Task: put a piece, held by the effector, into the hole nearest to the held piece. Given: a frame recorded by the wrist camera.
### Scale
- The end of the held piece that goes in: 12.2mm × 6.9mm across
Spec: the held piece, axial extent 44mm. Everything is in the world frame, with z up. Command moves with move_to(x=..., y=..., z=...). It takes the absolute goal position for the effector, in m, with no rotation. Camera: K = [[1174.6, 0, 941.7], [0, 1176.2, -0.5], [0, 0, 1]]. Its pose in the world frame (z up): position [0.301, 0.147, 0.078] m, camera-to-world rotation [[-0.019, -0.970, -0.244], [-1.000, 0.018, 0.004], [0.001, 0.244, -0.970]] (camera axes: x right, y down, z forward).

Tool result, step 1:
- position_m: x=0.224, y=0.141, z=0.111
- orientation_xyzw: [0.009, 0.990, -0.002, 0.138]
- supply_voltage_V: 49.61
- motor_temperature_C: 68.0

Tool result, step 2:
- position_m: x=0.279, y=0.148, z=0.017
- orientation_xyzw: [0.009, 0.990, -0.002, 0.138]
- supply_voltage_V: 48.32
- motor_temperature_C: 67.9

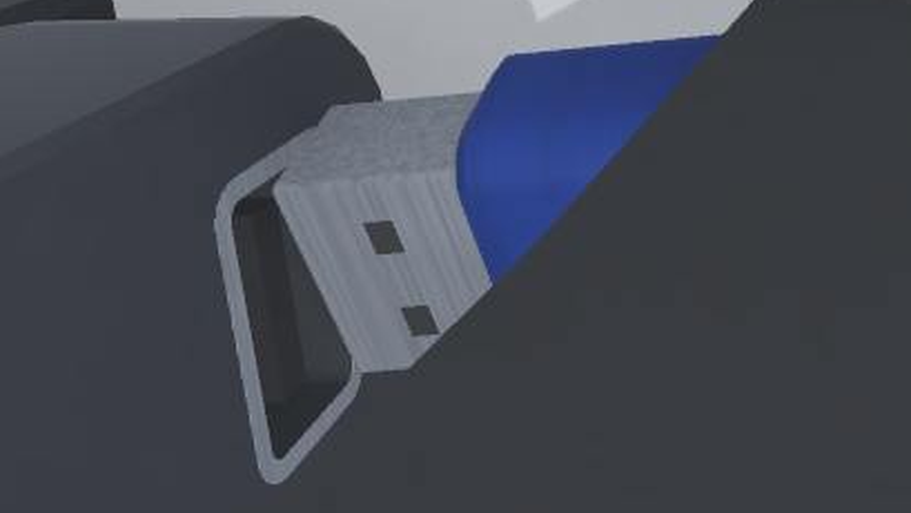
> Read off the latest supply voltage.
48.32 V

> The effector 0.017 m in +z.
move_to(x=0.279, y=0.148, z=0.034)

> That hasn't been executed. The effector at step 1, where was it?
x=0.224, y=0.141, z=0.111
